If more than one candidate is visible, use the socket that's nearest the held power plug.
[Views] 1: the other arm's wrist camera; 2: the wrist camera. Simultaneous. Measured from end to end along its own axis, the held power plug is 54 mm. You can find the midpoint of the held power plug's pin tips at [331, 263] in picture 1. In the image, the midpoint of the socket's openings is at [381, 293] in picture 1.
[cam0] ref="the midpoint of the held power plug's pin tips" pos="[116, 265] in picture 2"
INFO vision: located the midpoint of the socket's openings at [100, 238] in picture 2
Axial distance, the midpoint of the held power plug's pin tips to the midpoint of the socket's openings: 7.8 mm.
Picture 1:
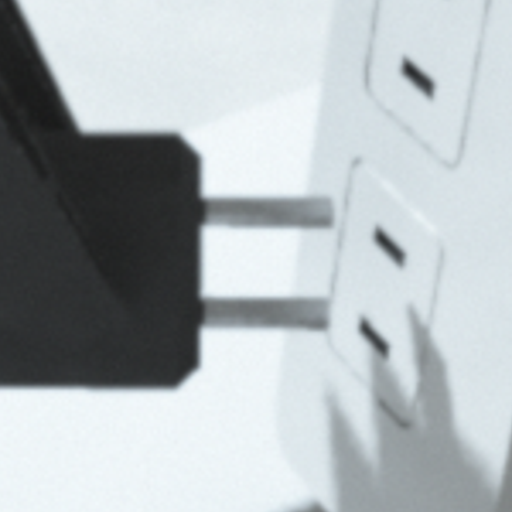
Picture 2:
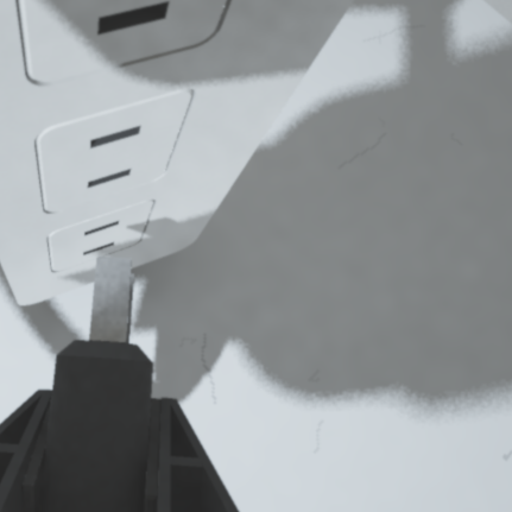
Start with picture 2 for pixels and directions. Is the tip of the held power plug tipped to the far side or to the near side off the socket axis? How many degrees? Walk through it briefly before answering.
If it were straight, the held power plug would be seen about 76° from end-on
It's seen about 78° from end-on
Its back end leans 78 - 76 = 2° to the far side, so its tip points to the near side
Answer: Near side, 2°
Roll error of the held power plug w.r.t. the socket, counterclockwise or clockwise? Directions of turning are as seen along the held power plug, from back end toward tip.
Counterclockwise
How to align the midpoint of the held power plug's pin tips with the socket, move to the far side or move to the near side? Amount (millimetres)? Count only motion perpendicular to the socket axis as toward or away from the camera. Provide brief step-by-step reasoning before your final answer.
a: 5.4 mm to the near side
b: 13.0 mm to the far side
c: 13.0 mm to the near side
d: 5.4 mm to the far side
Picture 2: tip at [116, 265], socket at [100, 238]
Picture 1: tip at [331, 263], socket at [381, 293]
Let g be the gap along the axis, d the offset away from picture 2's camera, and s the offset to the right in picture 2
s ≈ 1.1 mm
In picture 2 it looks 5.9 mm out along the axis: 0.96 g + 0.29 d = 5.9
In picture 1 it looks -4.4 mm across the axis (down is positive): 0.9 d + 0.43 s = -4.4
Solving: g = 7.8 mm, d = -5.4 mm
Answer: d
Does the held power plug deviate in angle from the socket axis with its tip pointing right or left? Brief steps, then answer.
Tip at [116, 265]
30 mm back along its center line: [103, 432]
If it were straight, that would be at [179, 419]
The difference has a component of 76.2 px left
At about 5.76 px/mm, that's 76.2 / 5.76 = 13.2 mm
Its back end leans asin(13.2 / 30) = 26° that way, so its tip points right
Answer: Right
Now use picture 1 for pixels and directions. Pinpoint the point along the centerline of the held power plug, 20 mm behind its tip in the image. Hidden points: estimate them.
[159, 261]
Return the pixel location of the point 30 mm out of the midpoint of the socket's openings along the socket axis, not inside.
[154, 331]
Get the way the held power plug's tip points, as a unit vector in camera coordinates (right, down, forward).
[1.00, 0.01, 0.03]
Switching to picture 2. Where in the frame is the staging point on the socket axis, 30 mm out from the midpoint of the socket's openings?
[156, 379]
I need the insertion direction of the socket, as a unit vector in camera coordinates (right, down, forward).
[-0.38, -0.88, 0.29]
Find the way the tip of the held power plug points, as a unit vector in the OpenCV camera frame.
[0.07, -0.96, 0.29]
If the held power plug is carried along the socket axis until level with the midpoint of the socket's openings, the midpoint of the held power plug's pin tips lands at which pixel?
[102, 229]
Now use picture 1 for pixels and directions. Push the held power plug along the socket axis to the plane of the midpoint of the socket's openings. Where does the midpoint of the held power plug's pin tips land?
[389, 254]
